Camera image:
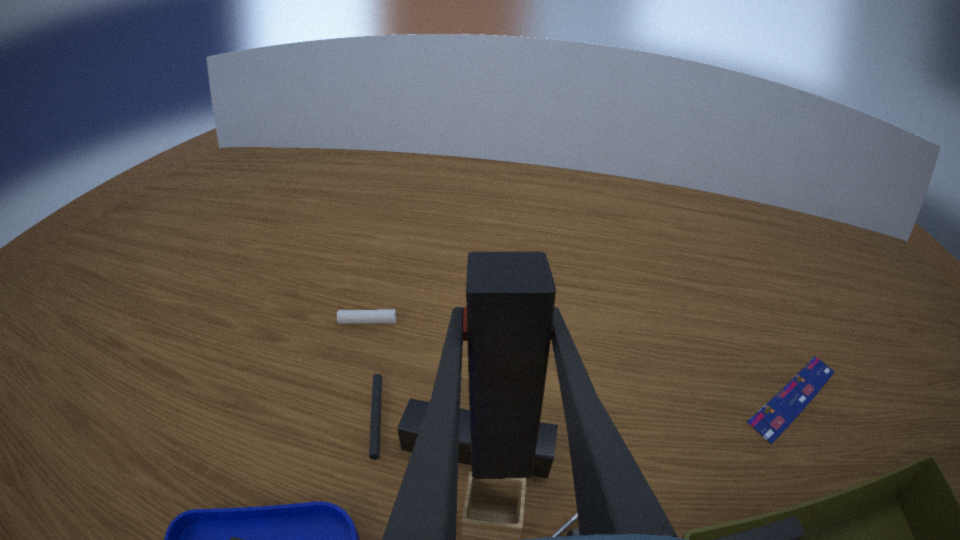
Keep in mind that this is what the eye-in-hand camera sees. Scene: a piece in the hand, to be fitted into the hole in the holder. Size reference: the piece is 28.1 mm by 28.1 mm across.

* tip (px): (501, 454)
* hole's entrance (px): (495, 499)
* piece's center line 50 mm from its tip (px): (504, 382)
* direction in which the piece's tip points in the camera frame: [0.00, 0.87, 0.49]
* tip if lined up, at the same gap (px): (500, 462)
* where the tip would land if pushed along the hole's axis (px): (496, 492)
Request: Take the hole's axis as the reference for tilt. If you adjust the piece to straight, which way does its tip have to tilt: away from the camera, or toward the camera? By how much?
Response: Away from the camera, 3 degrees
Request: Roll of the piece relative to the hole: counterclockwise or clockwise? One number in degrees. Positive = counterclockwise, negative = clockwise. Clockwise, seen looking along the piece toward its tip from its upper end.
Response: 7
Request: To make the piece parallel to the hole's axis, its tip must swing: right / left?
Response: left
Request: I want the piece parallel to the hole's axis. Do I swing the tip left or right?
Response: left
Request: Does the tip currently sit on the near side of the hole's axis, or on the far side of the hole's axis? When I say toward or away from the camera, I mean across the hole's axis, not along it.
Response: far side
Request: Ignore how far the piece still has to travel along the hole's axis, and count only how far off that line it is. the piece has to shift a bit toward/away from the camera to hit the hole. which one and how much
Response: toward, 4.4 mm
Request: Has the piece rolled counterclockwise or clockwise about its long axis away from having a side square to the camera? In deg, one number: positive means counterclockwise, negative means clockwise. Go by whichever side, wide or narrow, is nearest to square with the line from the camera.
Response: 4
